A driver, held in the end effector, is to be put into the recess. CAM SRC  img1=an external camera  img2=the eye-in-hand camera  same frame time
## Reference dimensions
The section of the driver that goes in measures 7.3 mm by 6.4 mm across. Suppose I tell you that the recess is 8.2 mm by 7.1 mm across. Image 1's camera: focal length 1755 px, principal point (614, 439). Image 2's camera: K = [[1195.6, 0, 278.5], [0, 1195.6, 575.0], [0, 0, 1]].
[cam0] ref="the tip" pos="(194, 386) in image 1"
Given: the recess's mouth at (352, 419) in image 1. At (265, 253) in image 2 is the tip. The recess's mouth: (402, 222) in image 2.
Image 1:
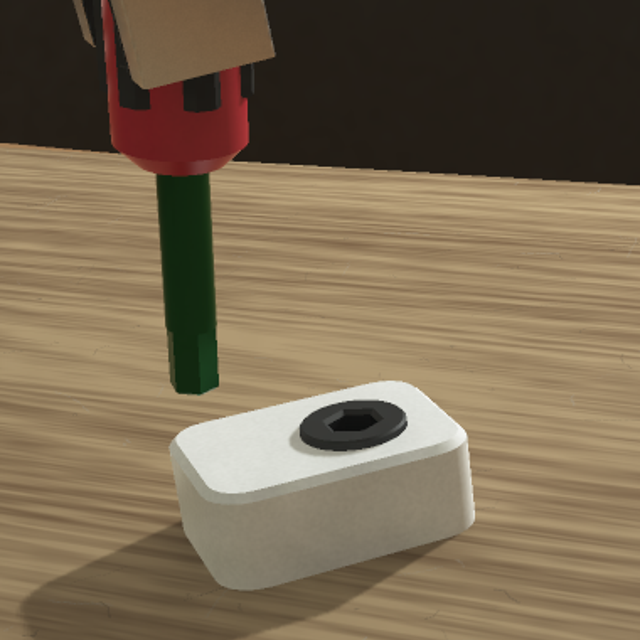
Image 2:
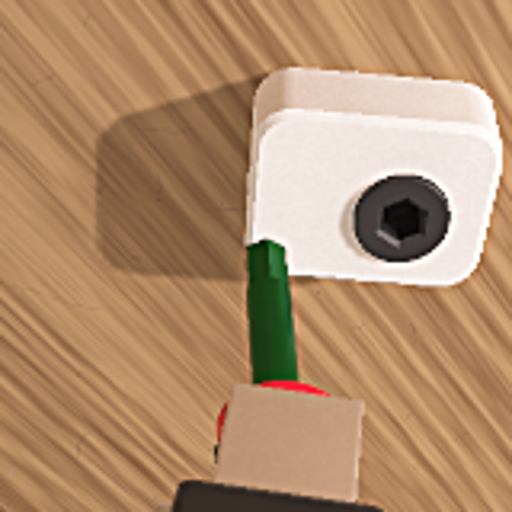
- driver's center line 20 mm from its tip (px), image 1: (187, 260)
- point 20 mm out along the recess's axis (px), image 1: (337, 299)
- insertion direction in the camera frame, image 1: [0.06, 0.91, 0.41]
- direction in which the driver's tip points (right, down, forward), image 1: [-0.06, 0.88, 0.47]
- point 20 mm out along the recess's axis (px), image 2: (409, 291)
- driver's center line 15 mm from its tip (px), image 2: (270, 316)
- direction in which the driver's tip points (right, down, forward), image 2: [-0.06, -0.82, 0.57]
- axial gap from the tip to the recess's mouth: 12 mm
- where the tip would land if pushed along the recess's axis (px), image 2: (266, 214)
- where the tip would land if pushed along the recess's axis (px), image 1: (206, 457)

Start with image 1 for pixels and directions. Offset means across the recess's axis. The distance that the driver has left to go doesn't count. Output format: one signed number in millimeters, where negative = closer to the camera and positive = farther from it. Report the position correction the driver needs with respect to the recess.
6

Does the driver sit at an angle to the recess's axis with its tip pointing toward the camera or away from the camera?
away

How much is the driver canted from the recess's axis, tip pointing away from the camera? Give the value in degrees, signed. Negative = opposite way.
5

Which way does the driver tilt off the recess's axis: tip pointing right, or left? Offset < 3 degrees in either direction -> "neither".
left

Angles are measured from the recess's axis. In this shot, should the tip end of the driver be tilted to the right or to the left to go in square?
It should be tilted to the right.

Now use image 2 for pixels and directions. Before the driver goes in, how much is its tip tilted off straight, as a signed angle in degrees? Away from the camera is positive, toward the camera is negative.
-7°

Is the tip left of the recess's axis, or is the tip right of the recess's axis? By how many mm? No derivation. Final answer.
23 mm left

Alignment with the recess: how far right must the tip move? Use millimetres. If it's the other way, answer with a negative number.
23
